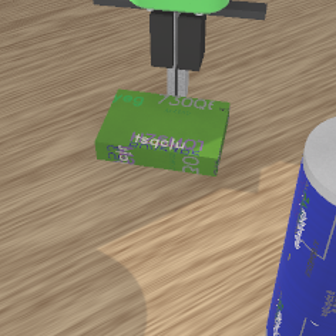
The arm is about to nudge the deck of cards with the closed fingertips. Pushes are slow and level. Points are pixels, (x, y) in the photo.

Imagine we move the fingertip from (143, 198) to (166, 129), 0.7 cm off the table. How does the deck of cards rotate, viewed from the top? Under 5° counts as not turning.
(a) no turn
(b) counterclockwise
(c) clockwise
a
